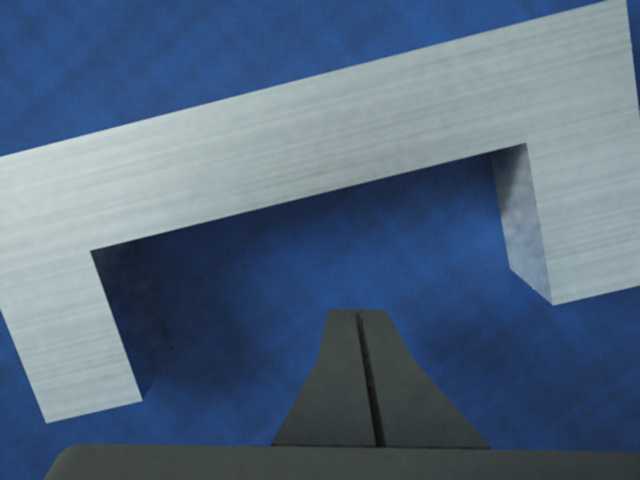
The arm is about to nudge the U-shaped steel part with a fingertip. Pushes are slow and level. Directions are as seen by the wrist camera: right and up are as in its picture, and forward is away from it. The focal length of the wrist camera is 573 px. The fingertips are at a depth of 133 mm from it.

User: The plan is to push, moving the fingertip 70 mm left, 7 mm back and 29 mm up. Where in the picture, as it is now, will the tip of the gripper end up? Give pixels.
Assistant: (41, 214)

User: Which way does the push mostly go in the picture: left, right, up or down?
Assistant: left

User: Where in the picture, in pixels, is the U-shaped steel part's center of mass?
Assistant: (303, 181)

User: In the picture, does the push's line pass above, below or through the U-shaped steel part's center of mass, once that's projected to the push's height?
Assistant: Below it

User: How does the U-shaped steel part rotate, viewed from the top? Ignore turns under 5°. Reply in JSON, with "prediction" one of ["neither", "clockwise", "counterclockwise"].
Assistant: {"prediction": "clockwise"}

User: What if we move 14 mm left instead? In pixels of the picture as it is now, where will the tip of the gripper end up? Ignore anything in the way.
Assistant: (295, 339)

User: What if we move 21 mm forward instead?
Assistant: (350, 326)

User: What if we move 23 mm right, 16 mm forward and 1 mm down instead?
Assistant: (438, 332)

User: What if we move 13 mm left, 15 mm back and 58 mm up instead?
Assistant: (294, 72)

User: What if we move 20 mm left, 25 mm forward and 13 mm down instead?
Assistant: (275, 372)
